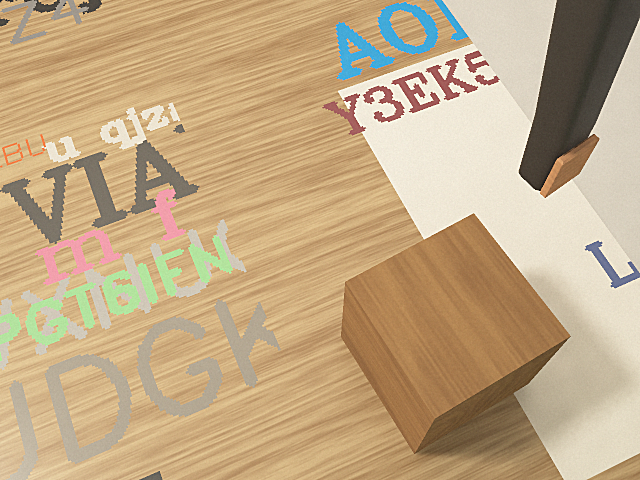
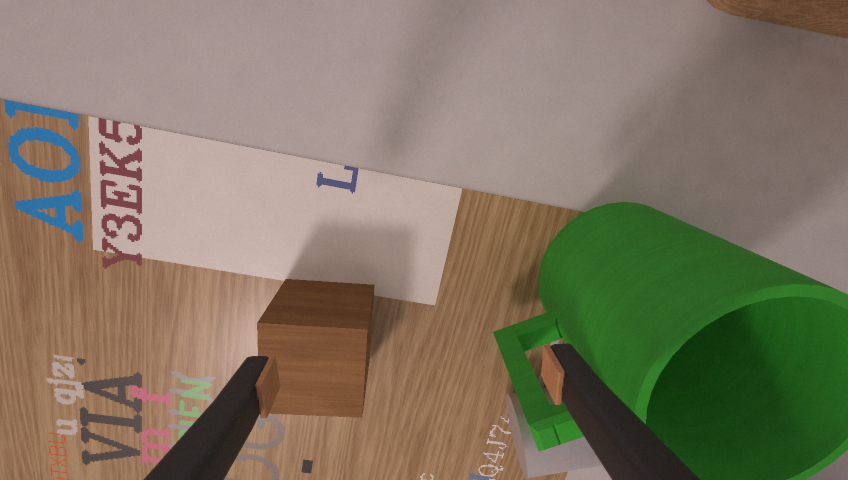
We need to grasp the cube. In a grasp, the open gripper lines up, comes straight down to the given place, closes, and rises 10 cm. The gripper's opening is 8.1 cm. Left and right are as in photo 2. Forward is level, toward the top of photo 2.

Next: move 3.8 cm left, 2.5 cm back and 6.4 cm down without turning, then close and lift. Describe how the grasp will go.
It's held firmly, and lifts cleanly.

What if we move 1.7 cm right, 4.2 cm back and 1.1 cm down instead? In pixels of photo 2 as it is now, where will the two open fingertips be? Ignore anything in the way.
[348, 451] and [569, 440]

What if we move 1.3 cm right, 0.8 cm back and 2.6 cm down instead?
[336, 345] and [554, 337]

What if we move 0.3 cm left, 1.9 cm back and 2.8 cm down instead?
[297, 369] and [508, 360]

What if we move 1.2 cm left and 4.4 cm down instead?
[279, 305] and [480, 298]
